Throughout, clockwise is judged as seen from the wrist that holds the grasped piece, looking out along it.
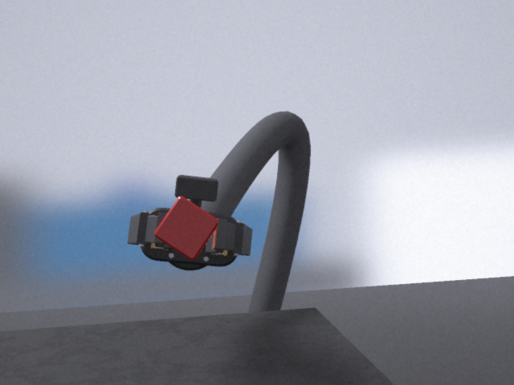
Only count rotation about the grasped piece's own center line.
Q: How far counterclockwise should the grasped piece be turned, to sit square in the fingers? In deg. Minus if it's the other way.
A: -27
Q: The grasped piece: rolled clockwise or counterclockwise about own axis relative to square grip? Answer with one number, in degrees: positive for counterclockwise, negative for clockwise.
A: 27
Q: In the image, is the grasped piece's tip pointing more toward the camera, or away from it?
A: Toward
